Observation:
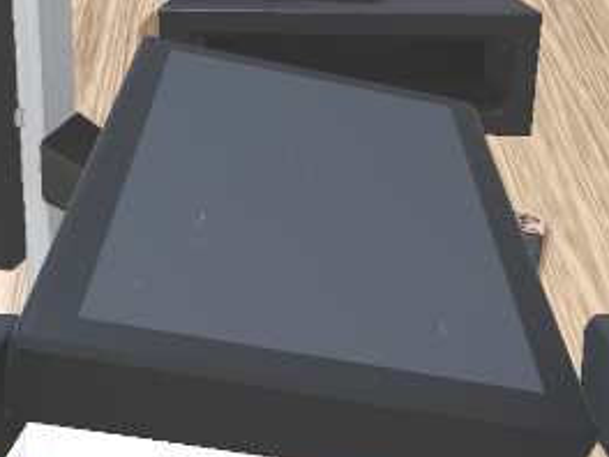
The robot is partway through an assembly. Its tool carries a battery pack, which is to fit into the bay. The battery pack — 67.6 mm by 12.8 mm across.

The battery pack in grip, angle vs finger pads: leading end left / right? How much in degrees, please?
1° left
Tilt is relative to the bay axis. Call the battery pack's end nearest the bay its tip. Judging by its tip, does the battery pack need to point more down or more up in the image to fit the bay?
down
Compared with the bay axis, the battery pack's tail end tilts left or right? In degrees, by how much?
1° right
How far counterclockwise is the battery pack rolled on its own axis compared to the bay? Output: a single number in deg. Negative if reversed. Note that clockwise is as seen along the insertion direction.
-12
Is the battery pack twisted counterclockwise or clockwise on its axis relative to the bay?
Clockwise
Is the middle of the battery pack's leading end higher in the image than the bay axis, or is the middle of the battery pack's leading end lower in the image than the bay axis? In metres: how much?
0.001 m lower
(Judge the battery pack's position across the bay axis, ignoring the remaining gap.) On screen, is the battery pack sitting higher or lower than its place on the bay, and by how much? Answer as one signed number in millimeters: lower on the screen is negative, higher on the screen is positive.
-1 mm
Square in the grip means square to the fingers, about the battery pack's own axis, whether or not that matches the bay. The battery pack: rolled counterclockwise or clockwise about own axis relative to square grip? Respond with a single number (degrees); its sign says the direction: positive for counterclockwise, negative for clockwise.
-13
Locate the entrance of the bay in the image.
[349, 74]
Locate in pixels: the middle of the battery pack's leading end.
[306, 96]
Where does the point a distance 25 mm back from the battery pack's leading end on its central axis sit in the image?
[306, 159]
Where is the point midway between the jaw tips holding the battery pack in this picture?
[307, 360]
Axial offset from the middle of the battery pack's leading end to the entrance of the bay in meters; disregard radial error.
Unclear when looking along the axis: roughly 0.005 to 0.024 m. A look from the side would settle it.
